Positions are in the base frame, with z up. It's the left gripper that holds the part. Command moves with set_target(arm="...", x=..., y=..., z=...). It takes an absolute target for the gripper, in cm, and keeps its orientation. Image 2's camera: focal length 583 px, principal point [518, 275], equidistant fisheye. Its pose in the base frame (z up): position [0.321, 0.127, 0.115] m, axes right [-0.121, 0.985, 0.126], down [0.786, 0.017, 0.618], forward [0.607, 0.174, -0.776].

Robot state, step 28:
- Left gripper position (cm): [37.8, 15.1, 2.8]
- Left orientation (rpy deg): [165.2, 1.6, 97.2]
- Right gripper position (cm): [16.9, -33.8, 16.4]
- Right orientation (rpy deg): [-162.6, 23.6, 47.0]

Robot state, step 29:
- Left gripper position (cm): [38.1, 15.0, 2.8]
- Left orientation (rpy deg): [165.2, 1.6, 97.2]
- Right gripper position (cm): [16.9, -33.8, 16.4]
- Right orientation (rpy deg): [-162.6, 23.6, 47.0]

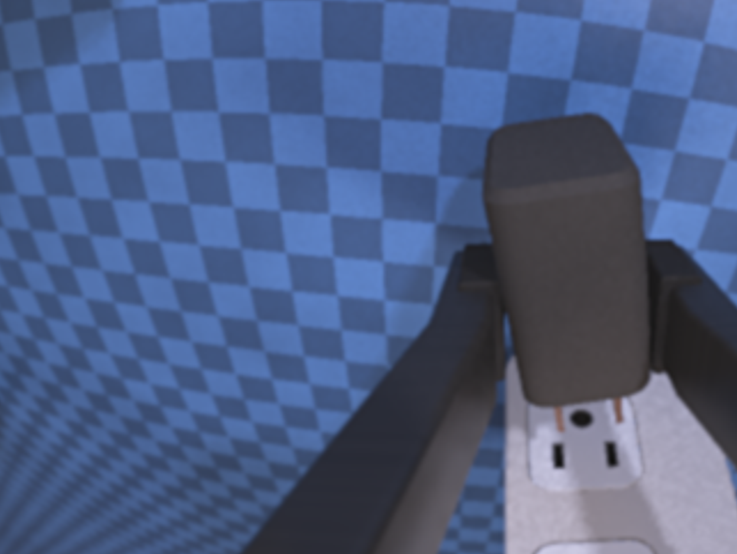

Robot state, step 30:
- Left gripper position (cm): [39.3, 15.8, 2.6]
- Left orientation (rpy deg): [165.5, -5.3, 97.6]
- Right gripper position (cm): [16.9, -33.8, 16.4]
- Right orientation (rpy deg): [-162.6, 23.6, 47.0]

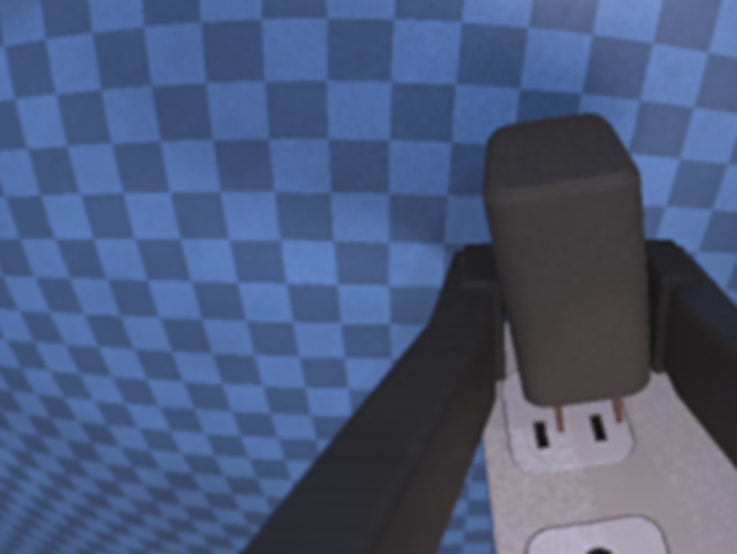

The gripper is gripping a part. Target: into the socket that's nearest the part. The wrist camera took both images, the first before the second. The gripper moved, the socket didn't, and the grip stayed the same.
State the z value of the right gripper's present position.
16.4
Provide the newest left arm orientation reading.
[165.5, -5.3, 97.6]
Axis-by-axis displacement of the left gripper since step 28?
[1.5, 0.7, -0.2]
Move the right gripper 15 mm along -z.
set_target(arm="right", x=16.9, y=-33.8, z=14.9)
